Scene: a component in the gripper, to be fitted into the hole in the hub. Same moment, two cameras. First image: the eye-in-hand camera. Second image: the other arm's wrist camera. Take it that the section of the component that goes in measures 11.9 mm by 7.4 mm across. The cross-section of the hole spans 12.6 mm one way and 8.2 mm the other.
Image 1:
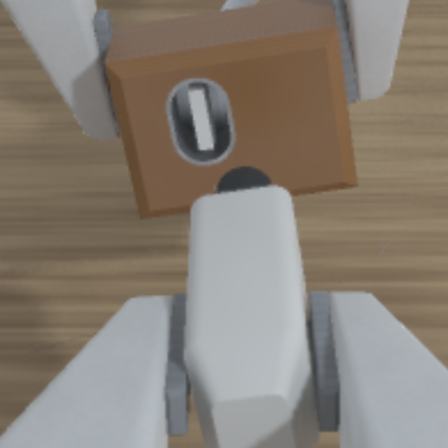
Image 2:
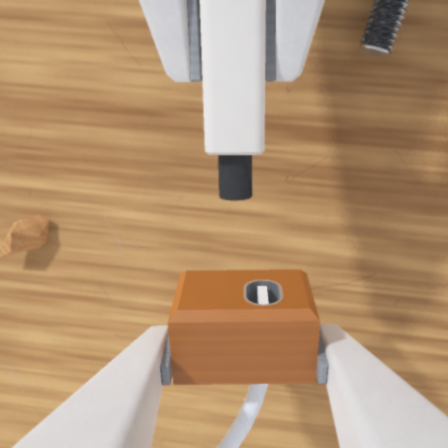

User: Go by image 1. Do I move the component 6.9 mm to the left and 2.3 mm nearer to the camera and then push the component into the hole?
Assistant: Not yet. Tilt the component's rear end 4.8 degrees nearer to the camera, pivoting on its tip. Then make that move, and slide it straight in.
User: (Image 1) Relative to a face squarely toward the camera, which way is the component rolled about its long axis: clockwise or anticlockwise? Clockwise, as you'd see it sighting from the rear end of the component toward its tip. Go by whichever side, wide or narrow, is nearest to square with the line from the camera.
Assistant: anticlockwise
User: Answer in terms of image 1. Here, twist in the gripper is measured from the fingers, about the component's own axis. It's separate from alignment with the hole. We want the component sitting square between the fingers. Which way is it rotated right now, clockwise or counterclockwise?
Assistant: Right now it's rotated counterclockwise, by 8.2°.
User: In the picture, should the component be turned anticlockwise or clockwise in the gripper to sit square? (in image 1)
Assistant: clockwise
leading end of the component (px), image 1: [247, 204]
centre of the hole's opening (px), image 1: [201, 122]
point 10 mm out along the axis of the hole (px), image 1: [199, 148]
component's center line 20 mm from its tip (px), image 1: [250, 291]
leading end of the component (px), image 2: [235, 195]
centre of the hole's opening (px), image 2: [263, 292]
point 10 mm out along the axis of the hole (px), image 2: [263, 254]
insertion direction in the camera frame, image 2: [0.01, 0.89, 0.46]
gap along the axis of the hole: 23.1 mm
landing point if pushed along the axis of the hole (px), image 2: [237, 285]
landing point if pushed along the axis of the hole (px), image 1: [246, 138]
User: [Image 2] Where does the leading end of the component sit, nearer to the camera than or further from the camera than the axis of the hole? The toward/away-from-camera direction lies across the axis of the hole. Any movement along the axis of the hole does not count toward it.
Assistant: further
